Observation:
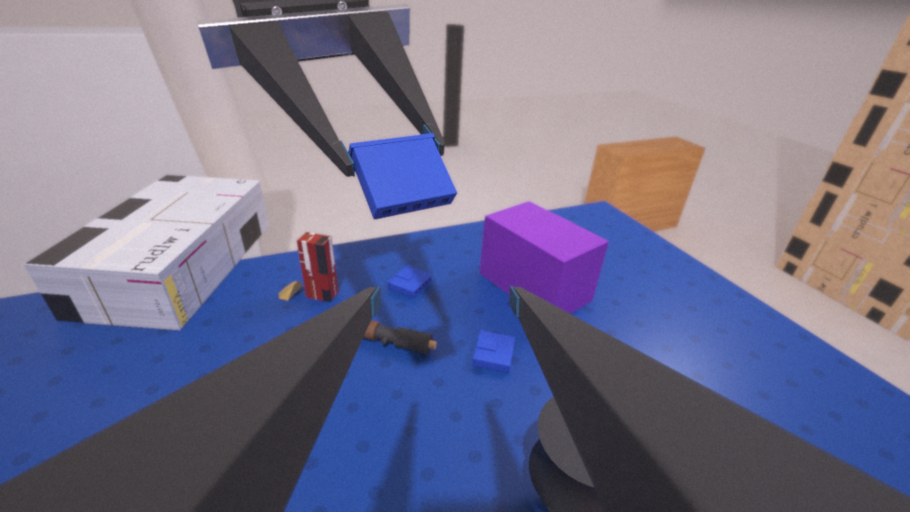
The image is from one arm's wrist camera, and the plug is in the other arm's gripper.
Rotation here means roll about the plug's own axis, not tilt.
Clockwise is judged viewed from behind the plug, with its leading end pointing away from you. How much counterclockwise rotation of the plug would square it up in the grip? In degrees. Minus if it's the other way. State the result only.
-5
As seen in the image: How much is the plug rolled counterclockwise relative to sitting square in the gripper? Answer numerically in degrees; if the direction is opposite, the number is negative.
-5
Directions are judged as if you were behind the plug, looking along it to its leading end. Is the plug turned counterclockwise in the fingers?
Yes
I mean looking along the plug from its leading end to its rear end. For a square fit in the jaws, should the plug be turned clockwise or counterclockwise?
Counterclockwise
